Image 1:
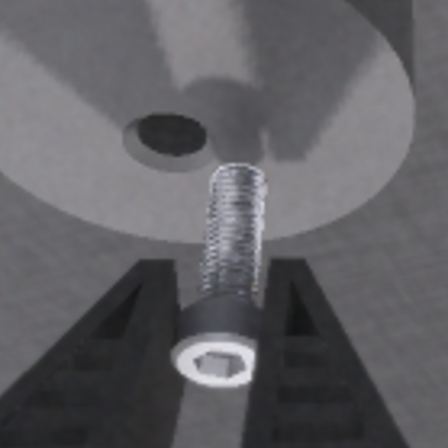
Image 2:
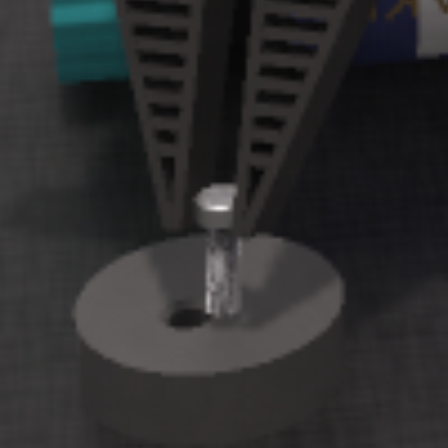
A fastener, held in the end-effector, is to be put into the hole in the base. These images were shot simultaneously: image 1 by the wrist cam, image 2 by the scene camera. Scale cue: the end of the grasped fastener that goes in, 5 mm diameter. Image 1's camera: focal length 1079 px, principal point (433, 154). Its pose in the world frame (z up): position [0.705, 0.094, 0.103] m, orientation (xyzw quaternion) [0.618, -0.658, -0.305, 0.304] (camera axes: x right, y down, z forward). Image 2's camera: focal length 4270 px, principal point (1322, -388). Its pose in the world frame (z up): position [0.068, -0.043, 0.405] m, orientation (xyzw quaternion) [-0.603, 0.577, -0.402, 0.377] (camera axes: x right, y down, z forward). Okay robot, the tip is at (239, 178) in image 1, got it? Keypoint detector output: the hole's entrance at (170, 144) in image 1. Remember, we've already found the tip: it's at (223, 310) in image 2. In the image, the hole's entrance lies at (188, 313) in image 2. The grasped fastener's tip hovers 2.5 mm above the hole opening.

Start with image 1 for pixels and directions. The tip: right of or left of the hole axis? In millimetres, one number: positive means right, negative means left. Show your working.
Tip at (239, 178), hole at (170, 144)
Gap along the axis ≈ 2.5 mm
Pushed straight in, it lands at (241, 157)
Its miss has a component of 72.5 px right
Scale that way ≈ 11.04 px/mm
Offset = 72.5 / 11.04 = 6.6 mm
Final answer: 6.6
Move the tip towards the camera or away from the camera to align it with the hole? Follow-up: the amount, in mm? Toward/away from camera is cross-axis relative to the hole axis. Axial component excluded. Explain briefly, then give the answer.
Image 1: tip at (239, 178), hole at (170, 144)
Image 2: tip at (223, 310), hole at (188, 313)
Let g be the gap along the axis, d the offset away from image 1's camera, and s the offset to the right in image 1
s ≈ 6.6 mm
In image 1 it looks 2.2 mm out along the axis: 0.78 g + 0.62 d - 0.03 s = 2.2
In image 2 it looks 0.0 mm out along the axis: 0.85 g - 0.44 d - 0.29 s = 0.0
Solving: g = 2.6 mm, d = 0.6 mm
Final answer: 0.6 mm towards
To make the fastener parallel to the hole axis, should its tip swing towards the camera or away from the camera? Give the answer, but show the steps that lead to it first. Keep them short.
If it were straight, the fastener would be seen about 53° from end-on
It's seen about 49° from end-on
Its back end leans 53 - 49 = 4° towards the camera, so its tip points away from the camera
Final answer: Towards
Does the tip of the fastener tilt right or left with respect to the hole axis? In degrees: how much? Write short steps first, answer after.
Tip at (239, 178)
10 mm back along its center line: (230, 266)
If it were straight, that would be at (228, 269)
The difference has a component of 0.8 px right
At about 11.82 px/mm, that's 0.8 / 11.82 = 0.1 mm
Its back end leans asin(0.1 / 10) = 1° that way, so its tip points left
Final answer: 1° left
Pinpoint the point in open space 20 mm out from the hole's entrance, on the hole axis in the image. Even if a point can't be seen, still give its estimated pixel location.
(137, 335)
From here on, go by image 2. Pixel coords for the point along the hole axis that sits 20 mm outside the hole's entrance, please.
(181, 201)
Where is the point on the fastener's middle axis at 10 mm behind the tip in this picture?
(222, 252)
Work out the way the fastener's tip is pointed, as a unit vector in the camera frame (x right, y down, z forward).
[-0.07, 0.94, 0.34]
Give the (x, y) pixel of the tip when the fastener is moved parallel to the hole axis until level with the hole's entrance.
(224, 324)
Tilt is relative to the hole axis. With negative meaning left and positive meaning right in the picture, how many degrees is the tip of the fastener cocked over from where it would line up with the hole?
-2°
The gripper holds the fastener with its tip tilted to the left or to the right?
The tip is tilted to the left.
